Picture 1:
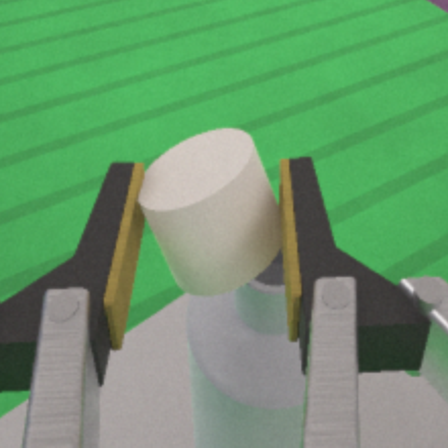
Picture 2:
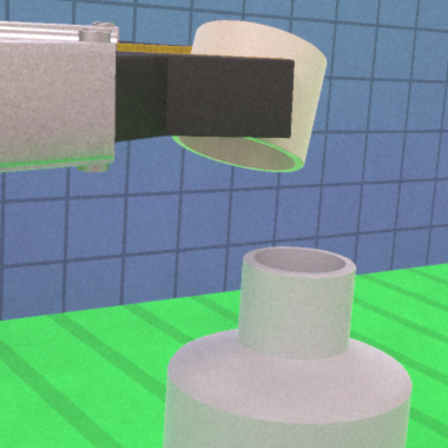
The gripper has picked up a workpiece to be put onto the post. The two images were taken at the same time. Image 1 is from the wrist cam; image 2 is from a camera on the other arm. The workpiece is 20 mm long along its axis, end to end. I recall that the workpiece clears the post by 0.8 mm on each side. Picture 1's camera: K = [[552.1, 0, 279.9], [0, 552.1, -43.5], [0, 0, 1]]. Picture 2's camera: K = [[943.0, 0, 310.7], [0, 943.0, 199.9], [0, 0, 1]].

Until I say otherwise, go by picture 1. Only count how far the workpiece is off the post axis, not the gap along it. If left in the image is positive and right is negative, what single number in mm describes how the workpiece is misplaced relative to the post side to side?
+10.2 mm

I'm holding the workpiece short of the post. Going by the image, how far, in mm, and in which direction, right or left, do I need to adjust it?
10.2 mm, right

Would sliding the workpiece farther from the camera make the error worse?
No

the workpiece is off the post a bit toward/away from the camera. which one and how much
toward, 11.6 mm

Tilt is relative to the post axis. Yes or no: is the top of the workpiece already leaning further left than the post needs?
yes

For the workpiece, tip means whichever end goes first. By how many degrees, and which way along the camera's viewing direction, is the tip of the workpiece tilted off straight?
12° toward the camera

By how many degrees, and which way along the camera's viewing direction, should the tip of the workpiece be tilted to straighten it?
12° away from the camera

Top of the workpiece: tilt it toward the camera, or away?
Toward
